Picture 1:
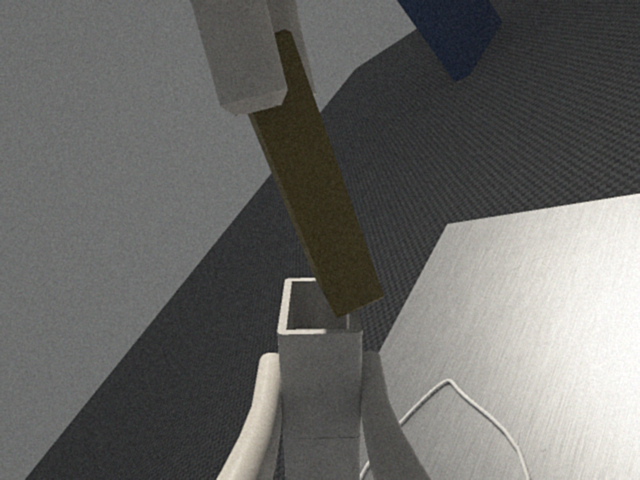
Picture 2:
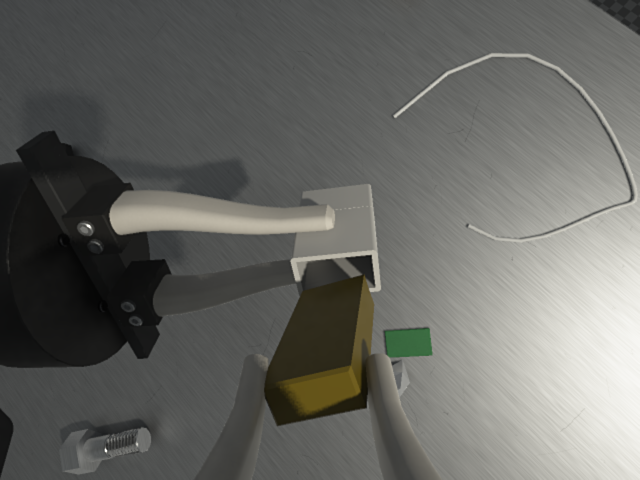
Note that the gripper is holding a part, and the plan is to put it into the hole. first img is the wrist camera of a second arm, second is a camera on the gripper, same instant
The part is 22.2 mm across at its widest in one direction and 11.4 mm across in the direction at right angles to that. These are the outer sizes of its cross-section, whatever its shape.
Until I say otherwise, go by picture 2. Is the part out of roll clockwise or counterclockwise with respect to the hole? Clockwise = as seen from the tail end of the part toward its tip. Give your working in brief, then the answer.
Across its tip, its midline runs from (310, 304) to (367, 289)
Matched to the hole, that would run from (309, 298) to (368, 294)
So it's rolled about 12° counterclockwise
Final answer: Counterclockwise

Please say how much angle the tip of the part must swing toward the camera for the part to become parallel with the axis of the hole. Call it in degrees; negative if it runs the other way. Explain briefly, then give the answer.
If it were straight, the part would be seen about 43° from end-on
It's seen about 25° from end-on
Its tail end leans 43 - 25 = 18° toward the camera, so its tip points away from the camera
Final answer: 18

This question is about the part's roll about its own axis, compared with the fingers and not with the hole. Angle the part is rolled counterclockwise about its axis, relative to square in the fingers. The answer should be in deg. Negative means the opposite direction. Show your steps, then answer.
Across its tip, its midline runs from (310, 304) to (367, 289)
Square in the fingers, that would run from (308, 294) to (368, 298)
So it's rolled about 19° counterclockwise
Final answer: 19

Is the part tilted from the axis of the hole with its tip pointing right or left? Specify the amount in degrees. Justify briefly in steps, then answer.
Tip at (338, 296)
50 mm back along its center line: (316, 381)
If it were straight, that would be at (335, 430)
The difference has a component of 19.8 px left
At about 4.04 px/mm, that's 19.8 / 4.04 = 4.9 mm
Its tail end leans asin(4.9 / 50) = 6° that way, so its tip points right
Final answer: Right, 6 degrees

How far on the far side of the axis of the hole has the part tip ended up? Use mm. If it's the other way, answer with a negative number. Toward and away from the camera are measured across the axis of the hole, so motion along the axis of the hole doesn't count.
6.7
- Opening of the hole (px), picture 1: (319, 302)
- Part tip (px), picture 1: (347, 289)
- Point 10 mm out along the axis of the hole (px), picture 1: (318, 263)
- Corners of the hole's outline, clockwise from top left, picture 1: (291, 281), (346, 280), (353, 328), (286, 329)
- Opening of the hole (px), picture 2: (336, 275)
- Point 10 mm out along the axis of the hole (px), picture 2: (336, 295)
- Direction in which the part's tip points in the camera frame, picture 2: [0.14, -0.29, 0.95]
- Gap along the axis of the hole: 3.4 mm
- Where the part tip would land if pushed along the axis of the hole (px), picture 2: (338, 290)
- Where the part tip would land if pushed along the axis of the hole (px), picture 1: (347, 302)

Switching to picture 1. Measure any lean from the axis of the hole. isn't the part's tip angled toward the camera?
no

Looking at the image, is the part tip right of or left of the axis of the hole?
Right

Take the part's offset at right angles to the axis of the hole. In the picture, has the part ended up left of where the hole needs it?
No
